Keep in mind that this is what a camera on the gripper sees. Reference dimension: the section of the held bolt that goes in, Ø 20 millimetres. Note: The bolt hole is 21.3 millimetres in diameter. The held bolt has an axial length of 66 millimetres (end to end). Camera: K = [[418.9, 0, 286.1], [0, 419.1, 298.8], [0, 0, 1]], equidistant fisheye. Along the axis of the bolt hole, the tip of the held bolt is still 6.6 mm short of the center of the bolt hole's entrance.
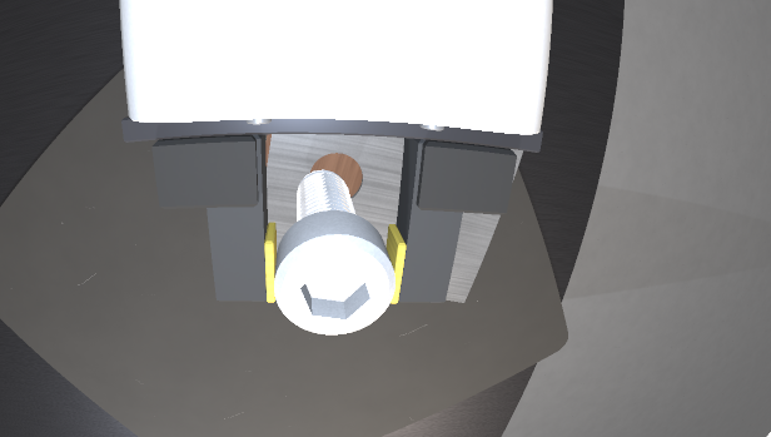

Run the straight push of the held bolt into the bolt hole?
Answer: No. Tilt the held bolt's back end 2° towards the camera, pivoting on its tip. Move the held bolt 6.4 mm right and 2.5 mm towards the camera. Then slide it straight in.
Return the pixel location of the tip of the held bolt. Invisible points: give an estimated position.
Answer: (322, 193)
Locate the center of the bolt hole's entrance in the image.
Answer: (336, 178)
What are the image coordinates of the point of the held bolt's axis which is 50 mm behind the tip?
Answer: (331, 260)
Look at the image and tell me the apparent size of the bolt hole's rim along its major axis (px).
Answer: 54 px
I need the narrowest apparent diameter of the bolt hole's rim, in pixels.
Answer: 50 px
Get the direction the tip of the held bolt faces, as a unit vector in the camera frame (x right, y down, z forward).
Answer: [0.02, -0.59, 0.80]
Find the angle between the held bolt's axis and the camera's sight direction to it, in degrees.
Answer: 22°
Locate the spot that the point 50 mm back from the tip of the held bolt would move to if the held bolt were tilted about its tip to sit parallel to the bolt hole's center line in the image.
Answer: (331, 254)
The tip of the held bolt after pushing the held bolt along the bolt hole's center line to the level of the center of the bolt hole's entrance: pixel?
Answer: (321, 187)
